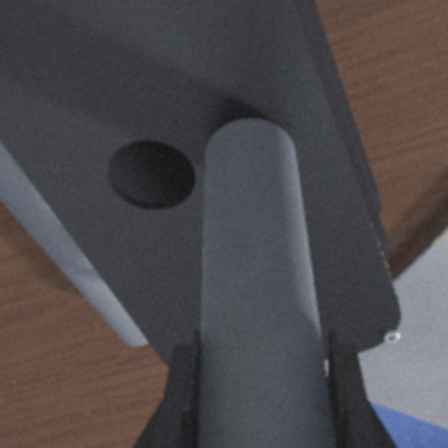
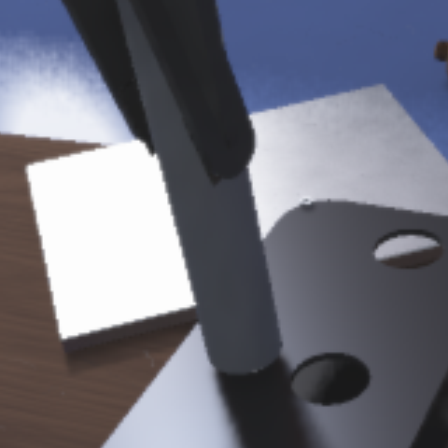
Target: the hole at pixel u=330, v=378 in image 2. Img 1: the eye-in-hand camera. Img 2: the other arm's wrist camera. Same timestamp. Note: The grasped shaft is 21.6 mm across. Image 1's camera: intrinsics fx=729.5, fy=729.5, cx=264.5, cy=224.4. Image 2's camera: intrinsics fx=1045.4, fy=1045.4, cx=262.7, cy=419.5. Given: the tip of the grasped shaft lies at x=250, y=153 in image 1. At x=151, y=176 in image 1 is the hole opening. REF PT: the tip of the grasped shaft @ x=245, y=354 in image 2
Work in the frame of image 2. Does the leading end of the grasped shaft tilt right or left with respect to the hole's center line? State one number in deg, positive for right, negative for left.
+2.8
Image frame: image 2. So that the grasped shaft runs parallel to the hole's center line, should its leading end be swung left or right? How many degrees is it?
left, 2.8°
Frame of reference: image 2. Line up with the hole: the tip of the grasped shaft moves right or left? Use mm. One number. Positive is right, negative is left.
+22.7
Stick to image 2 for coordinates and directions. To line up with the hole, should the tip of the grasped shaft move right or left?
right
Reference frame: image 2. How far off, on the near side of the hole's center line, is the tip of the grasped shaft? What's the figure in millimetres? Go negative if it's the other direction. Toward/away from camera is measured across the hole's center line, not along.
-13.1
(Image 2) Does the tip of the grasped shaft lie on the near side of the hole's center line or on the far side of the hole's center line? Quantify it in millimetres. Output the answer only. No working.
far side, 13.1 mm
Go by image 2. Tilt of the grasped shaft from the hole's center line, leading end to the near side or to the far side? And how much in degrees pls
near side, 1.2°
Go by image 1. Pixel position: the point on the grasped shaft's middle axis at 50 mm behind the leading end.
x=258, y=304
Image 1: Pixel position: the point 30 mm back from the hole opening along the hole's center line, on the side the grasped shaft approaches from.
x=135, y=260
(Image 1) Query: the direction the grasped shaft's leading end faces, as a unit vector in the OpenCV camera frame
[-0.05, -0.65, 0.76]
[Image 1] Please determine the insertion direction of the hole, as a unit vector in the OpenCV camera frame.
[0.00, -0.67, 0.75]
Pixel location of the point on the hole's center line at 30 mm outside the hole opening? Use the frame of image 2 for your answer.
x=322, y=291
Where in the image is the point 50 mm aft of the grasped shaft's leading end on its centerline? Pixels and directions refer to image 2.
x=212, y=202
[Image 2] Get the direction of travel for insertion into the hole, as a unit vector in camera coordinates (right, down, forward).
[0.11, 0.72, 0.68]
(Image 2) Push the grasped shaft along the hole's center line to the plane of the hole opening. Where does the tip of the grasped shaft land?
x=246, y=358
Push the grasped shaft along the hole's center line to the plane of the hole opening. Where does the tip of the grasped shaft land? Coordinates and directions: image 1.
x=250, y=148
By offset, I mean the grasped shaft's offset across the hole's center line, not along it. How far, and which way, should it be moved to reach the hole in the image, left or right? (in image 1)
23.3 mm left
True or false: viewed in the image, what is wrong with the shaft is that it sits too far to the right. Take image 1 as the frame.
True
